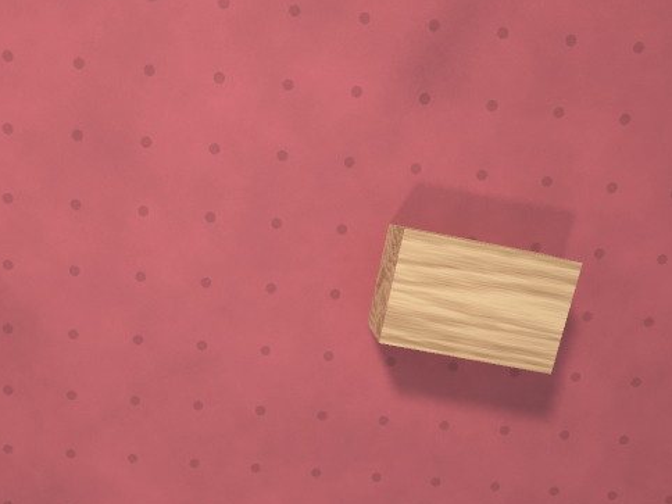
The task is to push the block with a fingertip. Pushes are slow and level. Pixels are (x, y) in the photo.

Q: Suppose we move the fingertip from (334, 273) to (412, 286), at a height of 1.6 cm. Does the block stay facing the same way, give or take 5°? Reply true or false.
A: true
